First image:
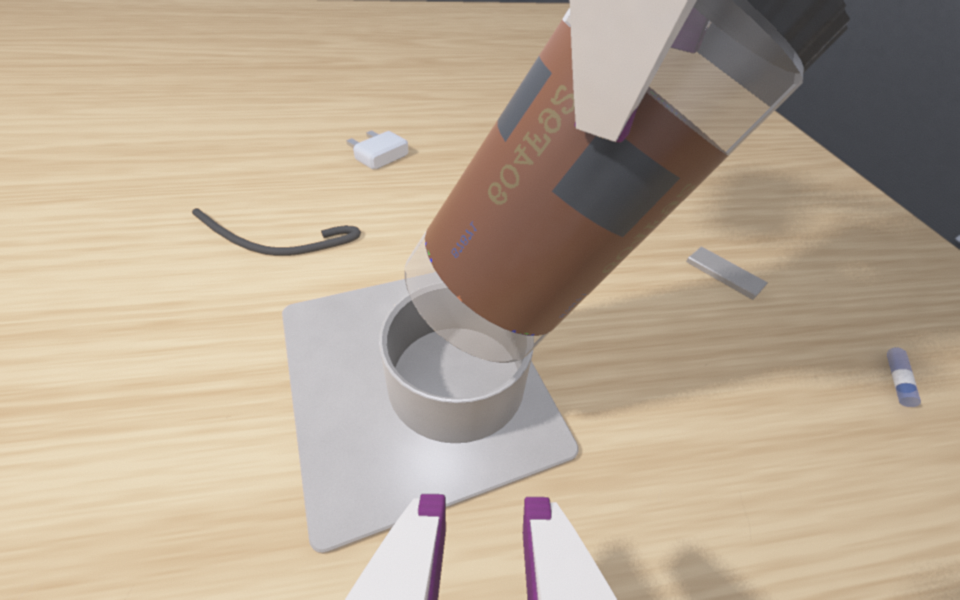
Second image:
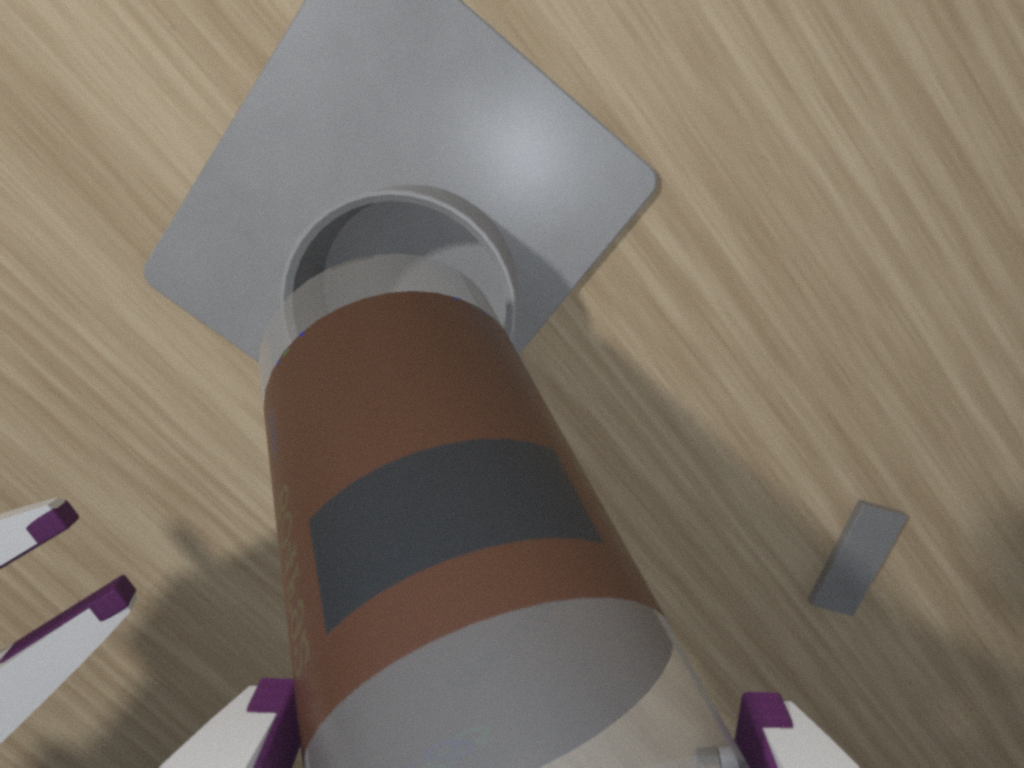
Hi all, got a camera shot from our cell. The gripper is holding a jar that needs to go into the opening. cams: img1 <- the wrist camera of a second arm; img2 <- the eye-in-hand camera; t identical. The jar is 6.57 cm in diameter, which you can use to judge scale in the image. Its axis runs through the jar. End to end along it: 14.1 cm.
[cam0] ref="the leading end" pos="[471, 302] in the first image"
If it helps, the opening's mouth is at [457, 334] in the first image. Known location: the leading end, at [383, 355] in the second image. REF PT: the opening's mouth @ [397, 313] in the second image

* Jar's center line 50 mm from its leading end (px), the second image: [427, 487]
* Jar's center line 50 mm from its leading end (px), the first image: [541, 216]

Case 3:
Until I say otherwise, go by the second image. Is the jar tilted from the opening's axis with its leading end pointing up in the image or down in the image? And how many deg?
Up, 22 degrees
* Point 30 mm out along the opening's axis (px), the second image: [377, 337]

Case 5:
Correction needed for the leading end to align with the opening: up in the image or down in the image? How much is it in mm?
Up, 6.3 mm

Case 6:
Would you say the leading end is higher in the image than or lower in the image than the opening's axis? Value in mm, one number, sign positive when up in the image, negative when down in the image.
-6.3
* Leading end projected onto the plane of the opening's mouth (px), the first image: [469, 339]
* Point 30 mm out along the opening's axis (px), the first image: [458, 290]

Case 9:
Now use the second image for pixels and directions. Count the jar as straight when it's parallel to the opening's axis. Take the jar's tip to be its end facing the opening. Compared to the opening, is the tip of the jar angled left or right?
Left.

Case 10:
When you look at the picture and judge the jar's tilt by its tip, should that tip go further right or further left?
The tip should go further right.
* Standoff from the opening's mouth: 25.3 mm
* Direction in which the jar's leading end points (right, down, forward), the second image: [-0.33, -0.63, 0.70]
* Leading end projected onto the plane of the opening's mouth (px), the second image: [400, 333]

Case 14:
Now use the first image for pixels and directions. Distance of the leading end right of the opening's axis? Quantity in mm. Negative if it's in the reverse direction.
5.6

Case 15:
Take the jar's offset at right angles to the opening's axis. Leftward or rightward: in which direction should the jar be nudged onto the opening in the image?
Leftward

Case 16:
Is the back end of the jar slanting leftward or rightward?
It slants rightward.

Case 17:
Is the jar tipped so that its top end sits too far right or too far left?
right
